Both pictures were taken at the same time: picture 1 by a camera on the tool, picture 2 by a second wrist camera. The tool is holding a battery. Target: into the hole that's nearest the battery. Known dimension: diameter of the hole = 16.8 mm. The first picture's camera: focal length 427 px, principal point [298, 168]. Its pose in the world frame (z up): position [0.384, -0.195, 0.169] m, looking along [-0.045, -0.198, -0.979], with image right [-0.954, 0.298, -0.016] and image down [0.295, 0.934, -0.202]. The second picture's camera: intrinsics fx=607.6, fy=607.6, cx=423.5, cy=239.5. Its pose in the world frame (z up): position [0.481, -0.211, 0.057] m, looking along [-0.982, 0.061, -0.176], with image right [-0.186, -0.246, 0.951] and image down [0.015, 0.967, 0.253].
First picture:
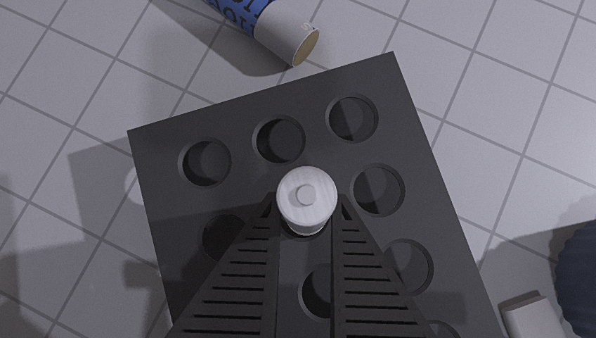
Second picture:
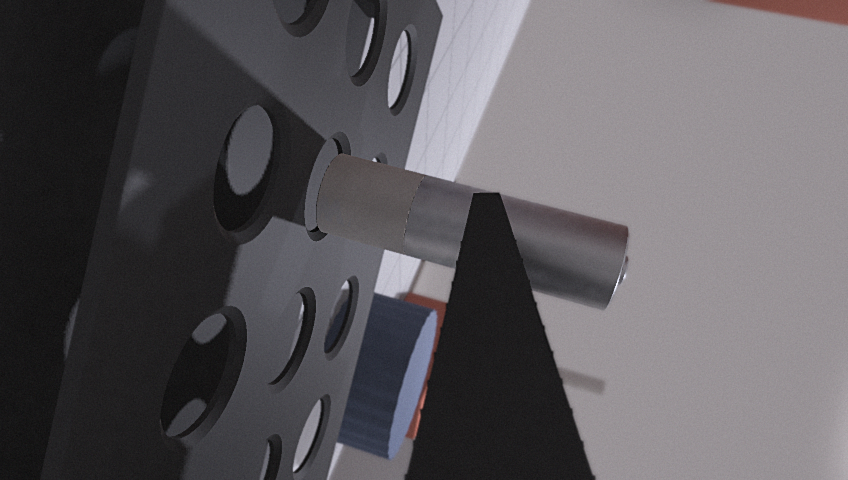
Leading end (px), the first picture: [306, 214]
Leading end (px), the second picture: [331, 192]

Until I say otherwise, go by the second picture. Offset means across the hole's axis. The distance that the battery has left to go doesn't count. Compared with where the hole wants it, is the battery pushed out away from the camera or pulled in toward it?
Pushed out

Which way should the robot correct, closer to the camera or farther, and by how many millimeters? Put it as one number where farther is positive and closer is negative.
-1 mm

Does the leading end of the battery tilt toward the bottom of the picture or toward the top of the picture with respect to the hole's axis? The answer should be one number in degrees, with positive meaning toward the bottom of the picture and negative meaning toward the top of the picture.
0
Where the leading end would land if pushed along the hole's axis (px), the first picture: [306, 214]
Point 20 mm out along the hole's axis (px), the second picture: [439, 215]
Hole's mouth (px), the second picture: [329, 187]
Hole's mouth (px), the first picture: [301, 213]
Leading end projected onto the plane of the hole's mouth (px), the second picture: [330, 192]
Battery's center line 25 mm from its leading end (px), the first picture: [306, 207]
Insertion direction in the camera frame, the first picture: [0.02, 0.20, 0.98]

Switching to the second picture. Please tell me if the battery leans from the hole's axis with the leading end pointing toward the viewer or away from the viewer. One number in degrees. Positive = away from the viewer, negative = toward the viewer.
0
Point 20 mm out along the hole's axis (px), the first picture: [301, 207]
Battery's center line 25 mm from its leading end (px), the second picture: [468, 229]
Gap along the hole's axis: 0 mm

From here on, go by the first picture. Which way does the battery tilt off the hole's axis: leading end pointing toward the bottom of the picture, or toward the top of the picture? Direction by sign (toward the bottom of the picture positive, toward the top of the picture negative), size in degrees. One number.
0
